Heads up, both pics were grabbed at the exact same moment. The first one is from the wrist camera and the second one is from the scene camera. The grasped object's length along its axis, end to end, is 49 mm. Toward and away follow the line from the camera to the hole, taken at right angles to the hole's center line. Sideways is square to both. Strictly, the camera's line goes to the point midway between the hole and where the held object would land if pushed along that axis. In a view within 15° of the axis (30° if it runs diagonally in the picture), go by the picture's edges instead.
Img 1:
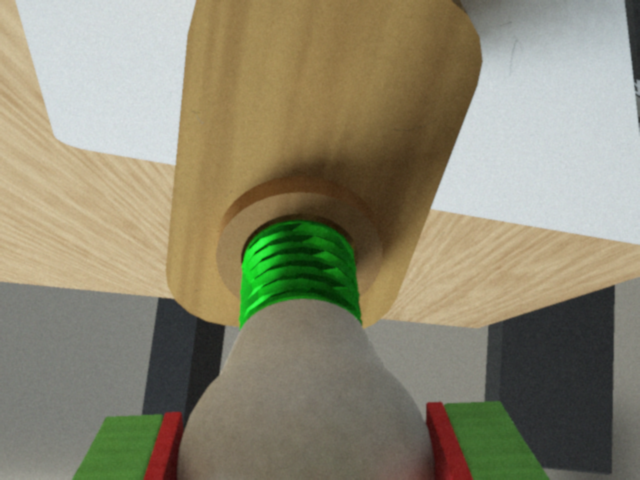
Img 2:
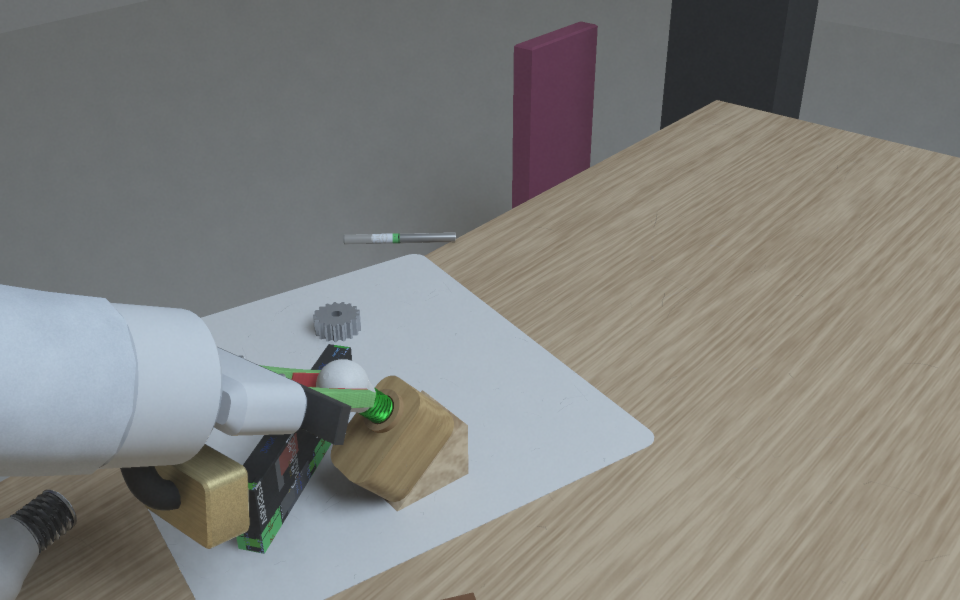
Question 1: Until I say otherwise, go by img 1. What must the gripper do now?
It's lined up and straight, so push it straight in.

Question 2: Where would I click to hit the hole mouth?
(299, 260)

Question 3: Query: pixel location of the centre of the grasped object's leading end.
(298, 260)

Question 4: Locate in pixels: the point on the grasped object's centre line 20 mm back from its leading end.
(302, 363)

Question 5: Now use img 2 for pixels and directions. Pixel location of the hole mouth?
(381, 409)

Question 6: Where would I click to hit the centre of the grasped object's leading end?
(381, 409)

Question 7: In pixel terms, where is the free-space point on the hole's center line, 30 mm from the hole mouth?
(348, 389)

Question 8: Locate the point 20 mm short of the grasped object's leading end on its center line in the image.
(359, 396)

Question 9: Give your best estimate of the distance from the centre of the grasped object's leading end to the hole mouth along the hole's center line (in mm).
0.2

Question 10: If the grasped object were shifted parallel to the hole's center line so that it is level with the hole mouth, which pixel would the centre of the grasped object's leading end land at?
(381, 409)

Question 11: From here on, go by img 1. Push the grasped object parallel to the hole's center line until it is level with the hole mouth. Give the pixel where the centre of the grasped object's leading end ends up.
(298, 259)
